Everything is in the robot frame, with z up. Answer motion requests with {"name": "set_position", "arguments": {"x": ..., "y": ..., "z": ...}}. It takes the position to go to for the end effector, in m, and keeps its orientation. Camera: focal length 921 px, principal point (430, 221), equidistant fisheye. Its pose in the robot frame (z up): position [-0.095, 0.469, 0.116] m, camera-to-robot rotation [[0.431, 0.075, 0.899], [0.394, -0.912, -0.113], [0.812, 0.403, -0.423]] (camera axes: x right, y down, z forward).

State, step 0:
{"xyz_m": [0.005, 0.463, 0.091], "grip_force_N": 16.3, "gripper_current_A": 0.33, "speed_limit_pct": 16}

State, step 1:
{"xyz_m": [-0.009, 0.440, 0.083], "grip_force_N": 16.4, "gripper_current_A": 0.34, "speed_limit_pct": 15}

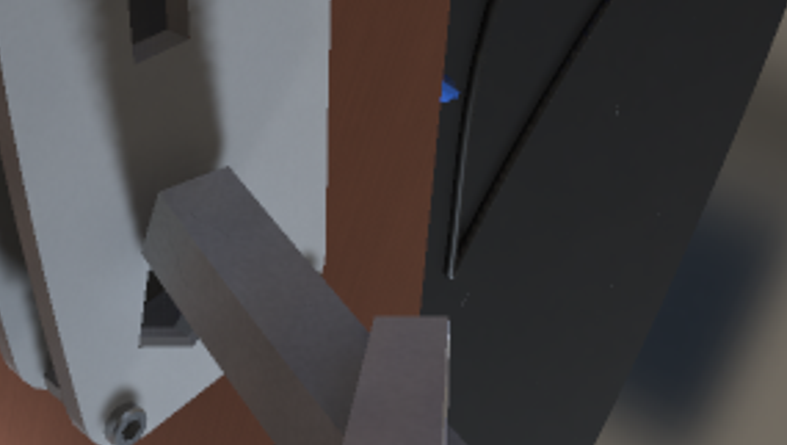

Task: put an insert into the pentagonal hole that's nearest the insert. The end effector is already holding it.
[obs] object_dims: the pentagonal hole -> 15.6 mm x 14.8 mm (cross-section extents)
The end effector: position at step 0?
[0.005, 0.463, 0.091]
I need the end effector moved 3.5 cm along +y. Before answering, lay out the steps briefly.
Now at [-0.009, 0.440, 0.083]
Move by [0.000, 0.035, 0.000]
x: -0.009 + 0.000 = -0.009
y: 0.440 + 0.035 = 0.475
z: 0.083 + 0.000 = 0.083
So: {"name": "set_position", "arguments": {"x": -0.009, "y": 0.475, "z": 0.083}}
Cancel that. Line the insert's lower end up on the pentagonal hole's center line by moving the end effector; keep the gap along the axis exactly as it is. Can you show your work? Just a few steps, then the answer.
Now at [-0.009, 0.440, 0.083]
Move by [0.007, -0.011, 0.000]
x: -0.009 + 0.007 = -0.002
y: 0.440 - 0.011 = 0.429
z: 0.083 + 0.000 = 0.083
So: {"name": "set_position", "arguments": {"x": -0.002, "y": 0.429, "z": 0.083}}
